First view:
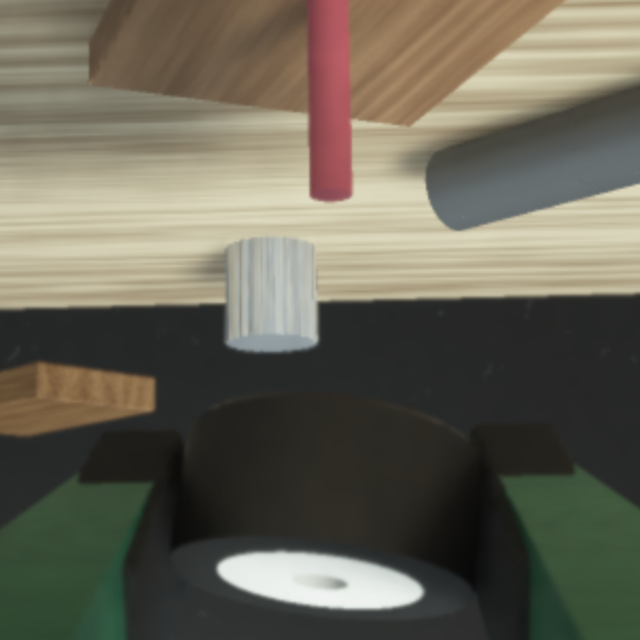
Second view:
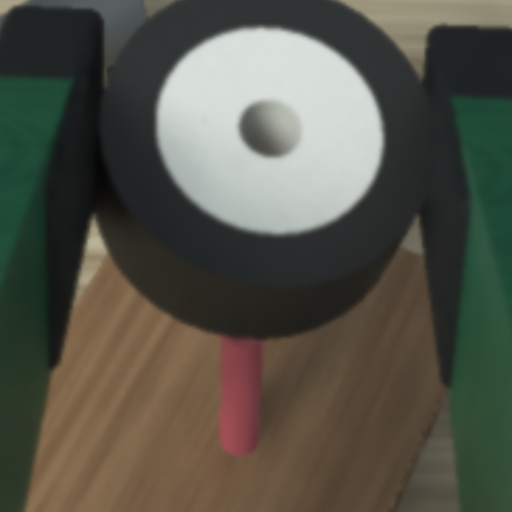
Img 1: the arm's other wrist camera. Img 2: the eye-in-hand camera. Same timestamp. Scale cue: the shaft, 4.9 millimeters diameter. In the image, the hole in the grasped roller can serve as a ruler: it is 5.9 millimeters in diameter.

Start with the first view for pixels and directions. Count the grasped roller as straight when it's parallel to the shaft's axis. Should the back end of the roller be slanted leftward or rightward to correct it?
It should be slanted rightward.
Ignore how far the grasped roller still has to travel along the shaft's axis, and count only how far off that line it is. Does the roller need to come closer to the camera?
No.
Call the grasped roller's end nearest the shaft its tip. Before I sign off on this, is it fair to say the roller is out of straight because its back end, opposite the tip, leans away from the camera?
No
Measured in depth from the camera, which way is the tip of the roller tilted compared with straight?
Away from the camera
